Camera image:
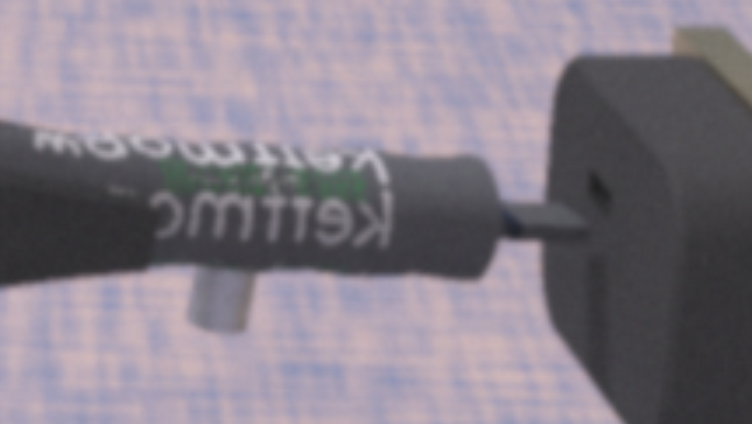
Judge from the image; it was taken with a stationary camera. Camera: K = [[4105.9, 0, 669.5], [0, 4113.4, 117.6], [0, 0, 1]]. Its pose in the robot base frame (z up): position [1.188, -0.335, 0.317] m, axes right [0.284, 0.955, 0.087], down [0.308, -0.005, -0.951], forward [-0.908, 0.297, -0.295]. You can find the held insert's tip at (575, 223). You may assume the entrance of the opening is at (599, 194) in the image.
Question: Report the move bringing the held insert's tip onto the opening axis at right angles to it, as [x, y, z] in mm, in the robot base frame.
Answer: [-0.1, 0.0, 4.2]
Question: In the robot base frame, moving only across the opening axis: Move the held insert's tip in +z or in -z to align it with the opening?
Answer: +z
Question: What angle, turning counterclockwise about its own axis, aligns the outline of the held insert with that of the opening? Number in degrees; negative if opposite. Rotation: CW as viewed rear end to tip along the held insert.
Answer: 0
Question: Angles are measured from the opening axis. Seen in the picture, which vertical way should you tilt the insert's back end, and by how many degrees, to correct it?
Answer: Down, 3°
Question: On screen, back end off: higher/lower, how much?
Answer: Higher, 3°
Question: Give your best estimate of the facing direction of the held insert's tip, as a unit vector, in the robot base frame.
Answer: [-0.18, 0.98, -0.12]
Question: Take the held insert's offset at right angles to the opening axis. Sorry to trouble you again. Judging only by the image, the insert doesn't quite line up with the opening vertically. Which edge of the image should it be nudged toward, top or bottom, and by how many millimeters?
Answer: Top, 4.0 mm
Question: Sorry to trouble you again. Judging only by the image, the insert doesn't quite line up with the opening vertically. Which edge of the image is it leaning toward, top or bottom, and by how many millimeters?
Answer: Bottom, 4.0 mm
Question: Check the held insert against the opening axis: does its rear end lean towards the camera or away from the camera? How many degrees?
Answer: 12° towards
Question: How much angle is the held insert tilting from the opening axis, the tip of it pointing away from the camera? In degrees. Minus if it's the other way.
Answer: +12
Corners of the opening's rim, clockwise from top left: (590, 167), (611, 193), (609, 221), (587, 194)
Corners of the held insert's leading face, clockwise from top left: (562, 204), (591, 226), (587, 243), (558, 221)
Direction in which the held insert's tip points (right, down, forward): [0.87, 0.06, 0.49]
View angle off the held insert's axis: 62°
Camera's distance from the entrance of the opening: 56.2 cm
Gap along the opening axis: 3.2 mm
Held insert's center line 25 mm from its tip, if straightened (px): (396, 226)
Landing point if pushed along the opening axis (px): (597, 223)
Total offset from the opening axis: 4.2 mm
